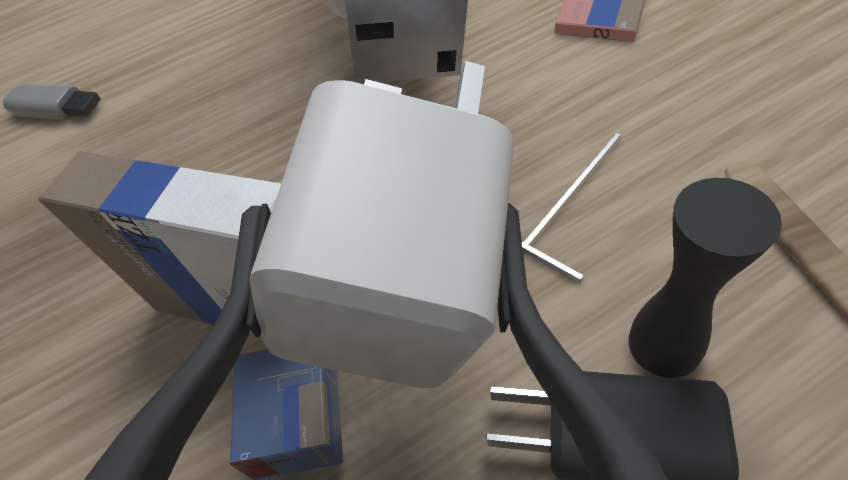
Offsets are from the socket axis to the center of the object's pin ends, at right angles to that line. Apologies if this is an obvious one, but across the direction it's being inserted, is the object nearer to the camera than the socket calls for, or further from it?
further
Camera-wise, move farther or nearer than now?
Nearer
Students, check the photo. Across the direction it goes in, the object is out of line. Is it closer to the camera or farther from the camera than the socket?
Farther
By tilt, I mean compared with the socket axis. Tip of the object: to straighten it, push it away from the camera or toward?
Toward
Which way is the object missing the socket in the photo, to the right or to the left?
It's missing it to the left.
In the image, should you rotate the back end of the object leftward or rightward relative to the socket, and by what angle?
Rightward, 16°
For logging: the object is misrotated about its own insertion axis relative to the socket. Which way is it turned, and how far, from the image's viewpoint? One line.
clockwise 10 degrees
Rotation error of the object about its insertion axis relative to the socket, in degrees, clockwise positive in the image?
+10
